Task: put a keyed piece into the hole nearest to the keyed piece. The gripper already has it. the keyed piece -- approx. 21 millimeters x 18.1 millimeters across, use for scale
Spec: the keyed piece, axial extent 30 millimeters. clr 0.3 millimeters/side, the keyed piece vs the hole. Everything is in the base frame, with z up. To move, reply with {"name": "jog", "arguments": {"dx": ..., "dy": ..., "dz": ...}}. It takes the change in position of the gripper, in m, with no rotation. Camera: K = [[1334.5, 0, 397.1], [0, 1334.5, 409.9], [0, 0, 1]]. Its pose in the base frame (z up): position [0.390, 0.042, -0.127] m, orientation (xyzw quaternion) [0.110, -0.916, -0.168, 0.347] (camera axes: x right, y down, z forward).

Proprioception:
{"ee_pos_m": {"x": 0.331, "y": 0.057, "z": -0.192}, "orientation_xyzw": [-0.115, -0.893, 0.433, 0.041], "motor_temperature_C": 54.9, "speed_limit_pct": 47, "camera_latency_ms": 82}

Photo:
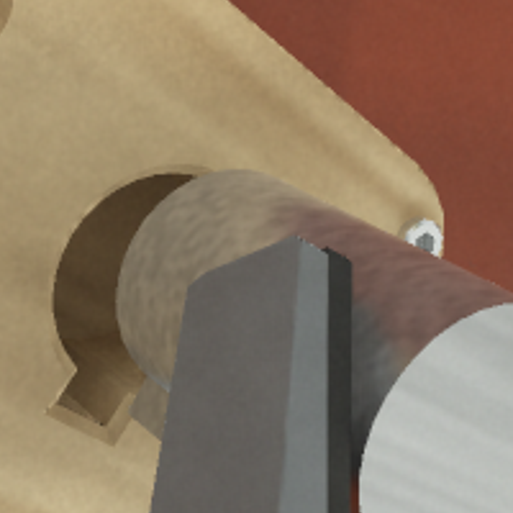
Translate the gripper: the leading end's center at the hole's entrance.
{"name": "jog", "arguments": {"dx": 0.001, "dy": 0.003, "dz": -0.006}}
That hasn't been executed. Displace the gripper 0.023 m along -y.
{"name": "jog", "arguments": {"dx": 0.000, "dy": -0.023, "dz": 0.000}}
